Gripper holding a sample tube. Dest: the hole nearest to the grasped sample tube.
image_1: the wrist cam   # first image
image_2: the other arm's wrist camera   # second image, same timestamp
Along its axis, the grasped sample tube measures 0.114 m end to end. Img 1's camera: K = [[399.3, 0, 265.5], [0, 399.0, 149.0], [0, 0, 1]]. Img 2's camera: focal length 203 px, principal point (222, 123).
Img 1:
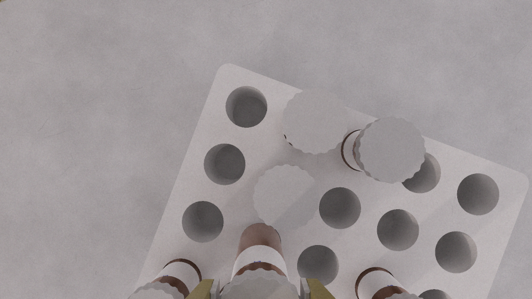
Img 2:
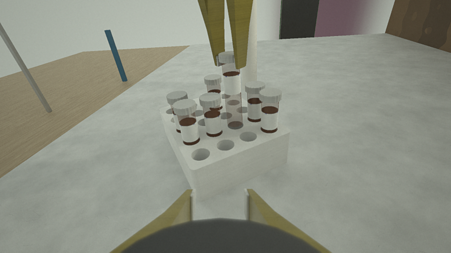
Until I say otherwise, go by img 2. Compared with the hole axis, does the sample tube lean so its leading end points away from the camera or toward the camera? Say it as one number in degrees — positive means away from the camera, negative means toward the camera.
-1
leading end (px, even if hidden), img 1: (259, 243)
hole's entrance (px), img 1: (260, 243)
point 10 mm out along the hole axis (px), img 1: (259, 247)
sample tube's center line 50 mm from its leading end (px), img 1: (259, 267)
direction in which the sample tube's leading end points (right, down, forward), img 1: [-0.02, -0.01, 1.00]
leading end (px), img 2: (235, 123)
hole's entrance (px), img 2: (235, 125)
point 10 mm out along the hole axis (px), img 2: (235, 120)
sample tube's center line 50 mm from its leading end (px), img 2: (232, 95)
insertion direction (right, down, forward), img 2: [0.08, 0.85, 0.52]
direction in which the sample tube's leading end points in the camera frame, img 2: [0.09, 0.86, 0.50]
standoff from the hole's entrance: 3.9 mm
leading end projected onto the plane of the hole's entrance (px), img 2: (235, 125)
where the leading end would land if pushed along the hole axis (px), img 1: (260, 241)
